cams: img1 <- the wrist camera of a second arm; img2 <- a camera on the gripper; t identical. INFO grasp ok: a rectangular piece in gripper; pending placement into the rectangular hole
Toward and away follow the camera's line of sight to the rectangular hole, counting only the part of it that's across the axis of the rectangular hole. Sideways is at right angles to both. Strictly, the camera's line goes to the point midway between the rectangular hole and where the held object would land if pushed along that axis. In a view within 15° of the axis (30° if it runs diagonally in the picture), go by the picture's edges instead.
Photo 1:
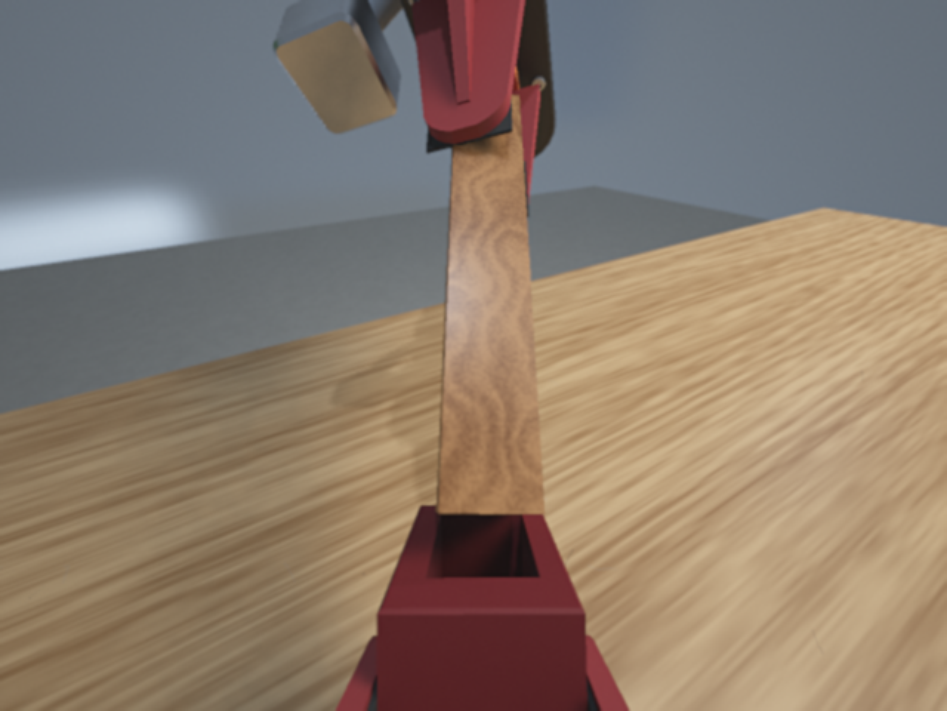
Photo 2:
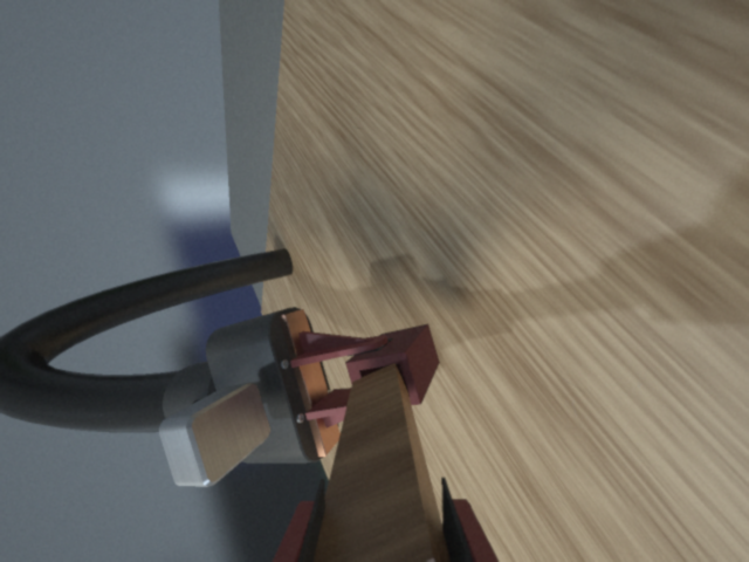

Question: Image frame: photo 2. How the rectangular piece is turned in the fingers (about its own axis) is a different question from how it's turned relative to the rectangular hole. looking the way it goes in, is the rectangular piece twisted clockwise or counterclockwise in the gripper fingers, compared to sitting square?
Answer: counterclockwise
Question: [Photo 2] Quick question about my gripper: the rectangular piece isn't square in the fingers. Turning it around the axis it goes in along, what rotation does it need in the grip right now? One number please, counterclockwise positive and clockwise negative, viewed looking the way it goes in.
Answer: -22°
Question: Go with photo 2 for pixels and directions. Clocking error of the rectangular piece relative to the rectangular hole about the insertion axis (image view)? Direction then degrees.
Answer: CCW 7 deg
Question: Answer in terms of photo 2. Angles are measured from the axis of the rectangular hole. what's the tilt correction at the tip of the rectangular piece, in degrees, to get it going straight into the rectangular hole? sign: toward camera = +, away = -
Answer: +17°
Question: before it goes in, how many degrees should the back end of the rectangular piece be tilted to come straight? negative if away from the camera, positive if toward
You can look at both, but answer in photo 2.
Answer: -17°
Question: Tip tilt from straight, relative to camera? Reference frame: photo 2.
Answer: 17° away from the camera.
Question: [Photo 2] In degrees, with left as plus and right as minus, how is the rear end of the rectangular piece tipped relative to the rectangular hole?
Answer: -14°
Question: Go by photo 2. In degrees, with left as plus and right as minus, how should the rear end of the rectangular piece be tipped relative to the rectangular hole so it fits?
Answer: +14°
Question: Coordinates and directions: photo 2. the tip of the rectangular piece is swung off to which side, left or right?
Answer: left
